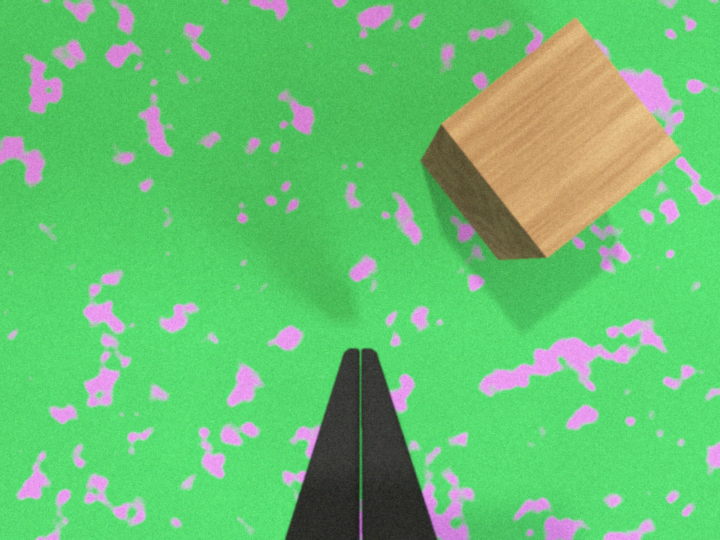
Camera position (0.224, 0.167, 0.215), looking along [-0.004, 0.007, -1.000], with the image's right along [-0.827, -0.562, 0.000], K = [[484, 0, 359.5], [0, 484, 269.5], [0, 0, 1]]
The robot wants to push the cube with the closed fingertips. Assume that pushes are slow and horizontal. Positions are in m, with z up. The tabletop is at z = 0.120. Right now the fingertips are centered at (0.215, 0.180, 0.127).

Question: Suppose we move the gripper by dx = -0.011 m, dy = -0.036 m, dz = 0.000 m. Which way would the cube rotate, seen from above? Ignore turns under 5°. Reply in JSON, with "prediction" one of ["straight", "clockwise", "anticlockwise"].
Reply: {"prediction": "anticlockwise"}
